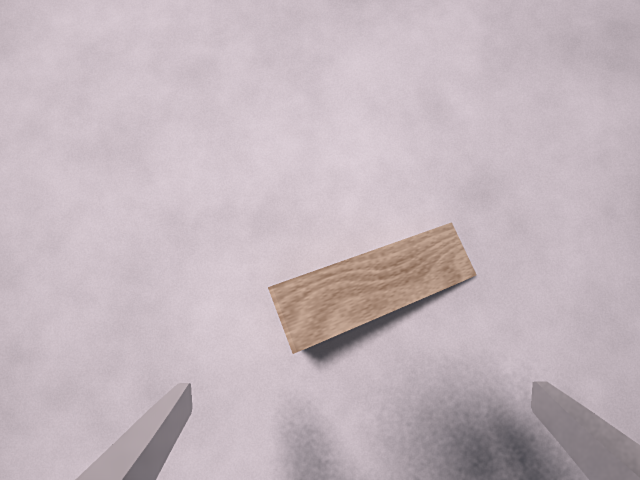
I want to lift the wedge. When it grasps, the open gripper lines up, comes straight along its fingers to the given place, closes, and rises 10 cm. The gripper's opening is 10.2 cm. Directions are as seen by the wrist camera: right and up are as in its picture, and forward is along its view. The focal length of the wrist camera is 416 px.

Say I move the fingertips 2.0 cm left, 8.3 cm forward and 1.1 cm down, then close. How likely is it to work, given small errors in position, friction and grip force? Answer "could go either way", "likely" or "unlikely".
unlikely

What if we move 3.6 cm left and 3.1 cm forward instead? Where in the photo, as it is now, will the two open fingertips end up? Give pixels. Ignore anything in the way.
[122, 365] and [393, 363]

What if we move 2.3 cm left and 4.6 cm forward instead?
[171, 354] and [419, 352]
